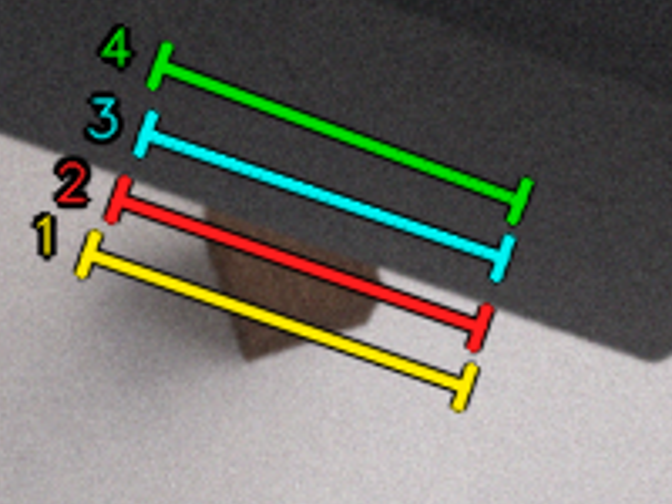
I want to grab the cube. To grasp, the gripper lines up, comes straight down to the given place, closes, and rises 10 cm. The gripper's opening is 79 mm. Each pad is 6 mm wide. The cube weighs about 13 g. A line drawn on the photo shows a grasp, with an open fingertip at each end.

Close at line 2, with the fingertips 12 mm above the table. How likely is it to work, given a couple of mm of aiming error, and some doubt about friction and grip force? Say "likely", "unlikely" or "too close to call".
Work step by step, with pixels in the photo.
Open fingertips: (118, 199) and (480, 327)
Way in: clear.
The fingers overlap it by 16 mm from their tips.
Width at the pads: 37 mm
Once gripped, the pads press on it about 10° from head-on.
Weight: about 13 g
Center of mass: (289, 266), 2 mm horizontally from the middle of where it's gripped
The pads can hold that.
Answer: likely
